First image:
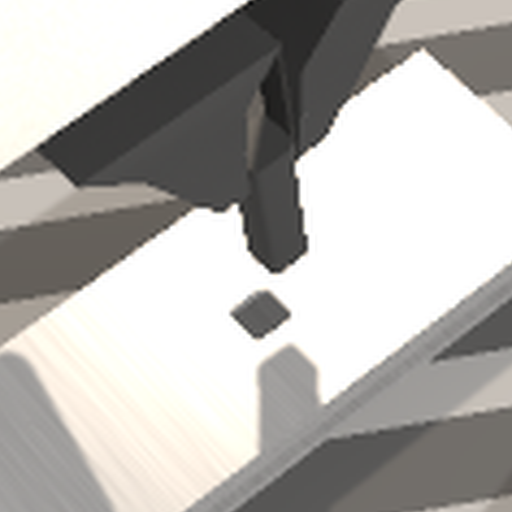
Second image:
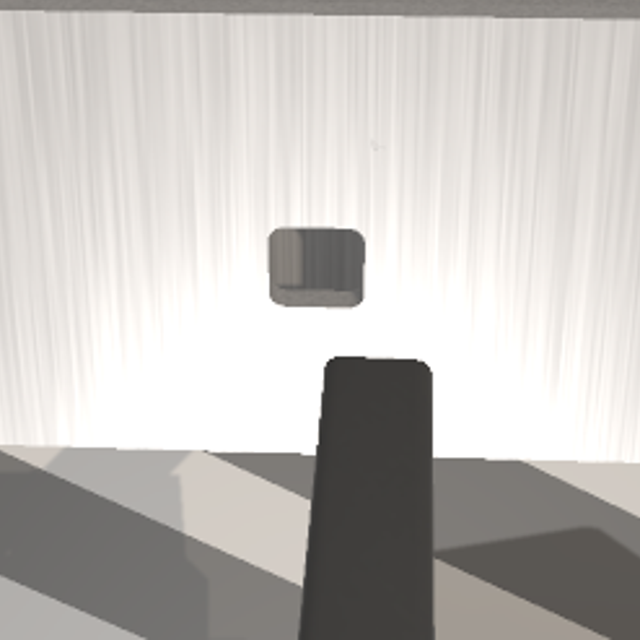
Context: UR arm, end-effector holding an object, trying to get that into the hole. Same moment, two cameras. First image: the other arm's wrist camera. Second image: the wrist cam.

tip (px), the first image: (277, 248)
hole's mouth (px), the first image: (260, 313)
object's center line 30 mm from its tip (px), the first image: (259, 144)
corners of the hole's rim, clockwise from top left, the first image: (226, 311), (263, 284), (294, 315), (256, 343)
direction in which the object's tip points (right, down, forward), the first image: [0.10, 0.45, 0.89]
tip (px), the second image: (377, 400)
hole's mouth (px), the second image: (316, 268)
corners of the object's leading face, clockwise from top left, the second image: (323, 355), (432, 360), (430, 444), (325, 439)
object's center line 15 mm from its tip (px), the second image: (370, 575)
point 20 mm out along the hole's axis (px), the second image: (307, 450)
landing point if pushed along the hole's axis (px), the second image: (375, 268)
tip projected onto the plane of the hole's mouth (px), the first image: (283, 296)

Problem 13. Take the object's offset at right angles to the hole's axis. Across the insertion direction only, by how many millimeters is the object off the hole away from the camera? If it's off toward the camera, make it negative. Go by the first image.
+2.8 mm

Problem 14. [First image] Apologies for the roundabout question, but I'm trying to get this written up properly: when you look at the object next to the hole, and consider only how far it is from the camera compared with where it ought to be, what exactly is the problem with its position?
It's too far from the camera

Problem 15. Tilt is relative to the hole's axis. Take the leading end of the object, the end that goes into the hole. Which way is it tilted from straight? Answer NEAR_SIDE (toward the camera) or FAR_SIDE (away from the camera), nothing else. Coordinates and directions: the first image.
FAR_SIDE

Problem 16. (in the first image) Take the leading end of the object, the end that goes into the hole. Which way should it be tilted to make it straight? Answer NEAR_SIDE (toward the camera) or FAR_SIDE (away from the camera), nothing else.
NEAR_SIDE

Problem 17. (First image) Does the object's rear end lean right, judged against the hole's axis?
no

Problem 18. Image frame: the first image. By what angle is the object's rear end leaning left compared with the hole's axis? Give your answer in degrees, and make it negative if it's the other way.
2

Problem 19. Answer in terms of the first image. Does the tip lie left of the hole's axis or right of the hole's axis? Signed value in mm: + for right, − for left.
4.2

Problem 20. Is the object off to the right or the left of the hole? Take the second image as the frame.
It's off to the right.
